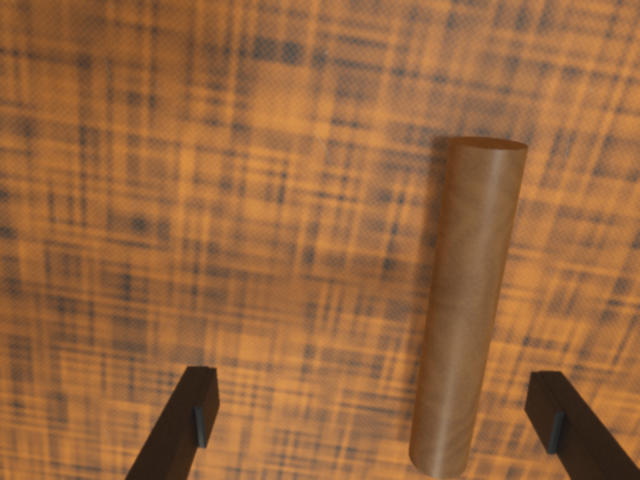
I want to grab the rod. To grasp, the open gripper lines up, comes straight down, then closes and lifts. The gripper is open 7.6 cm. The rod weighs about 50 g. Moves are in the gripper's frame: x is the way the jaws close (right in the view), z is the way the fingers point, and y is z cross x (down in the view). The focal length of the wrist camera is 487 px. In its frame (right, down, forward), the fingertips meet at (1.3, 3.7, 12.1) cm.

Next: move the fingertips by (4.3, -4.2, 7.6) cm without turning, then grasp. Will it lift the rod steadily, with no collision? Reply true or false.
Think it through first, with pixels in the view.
Open fingertips: (373, 155) and (586, 155)
Their height above the table: 1.5 cm
Way in: clear.
The fingers overlap it by 1.2 cm from their tips.
Width at the pads: 2.6 cm
Once gripped, the pads press on it about 5° from head-on.
Weight: about 50 g
Center of mass: (459, 320), 7.0 cm horizontally from the middle of where it's gripped
The pads can hold that.
Answer: true

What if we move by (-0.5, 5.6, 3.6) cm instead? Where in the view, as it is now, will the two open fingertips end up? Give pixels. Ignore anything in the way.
(240, 448) and (452, 452)

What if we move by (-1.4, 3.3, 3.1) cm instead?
(205, 406) and (434, 410)
